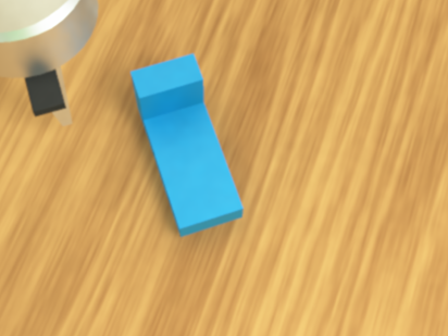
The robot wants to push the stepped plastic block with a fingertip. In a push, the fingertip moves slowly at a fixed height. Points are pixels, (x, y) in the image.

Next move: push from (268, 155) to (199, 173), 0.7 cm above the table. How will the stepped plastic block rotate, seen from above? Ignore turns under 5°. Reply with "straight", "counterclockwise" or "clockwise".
clockwise
